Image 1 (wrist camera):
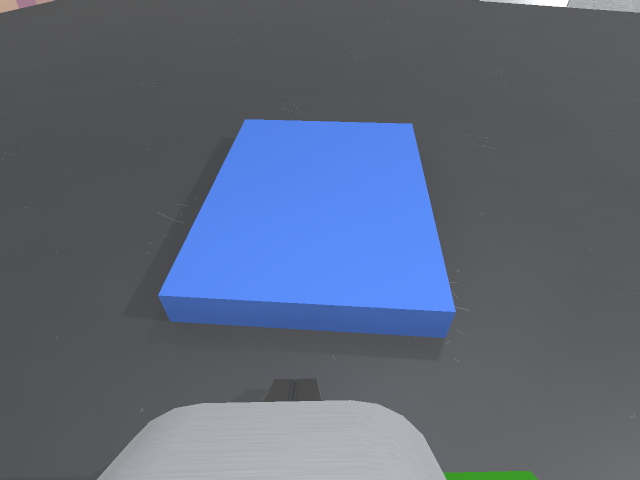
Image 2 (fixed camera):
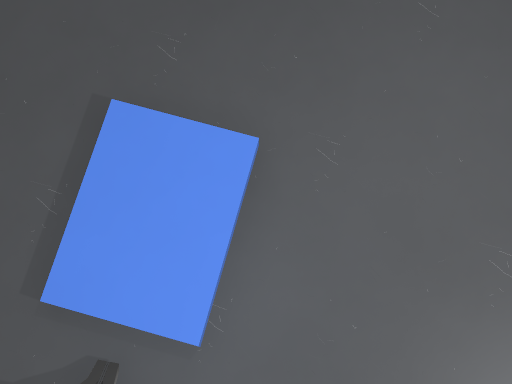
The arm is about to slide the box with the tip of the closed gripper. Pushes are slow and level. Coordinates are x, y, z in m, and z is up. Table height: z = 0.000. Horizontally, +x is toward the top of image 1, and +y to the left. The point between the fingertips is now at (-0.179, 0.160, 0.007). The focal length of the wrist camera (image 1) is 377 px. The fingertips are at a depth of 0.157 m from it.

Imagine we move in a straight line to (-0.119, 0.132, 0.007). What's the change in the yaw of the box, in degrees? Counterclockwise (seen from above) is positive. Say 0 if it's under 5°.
8

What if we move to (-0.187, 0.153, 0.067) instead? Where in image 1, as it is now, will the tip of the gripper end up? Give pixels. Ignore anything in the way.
(309, 324)

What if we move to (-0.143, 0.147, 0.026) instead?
(326, 294)

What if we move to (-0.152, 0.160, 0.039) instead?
(294, 293)

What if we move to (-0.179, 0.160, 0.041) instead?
(290, 348)
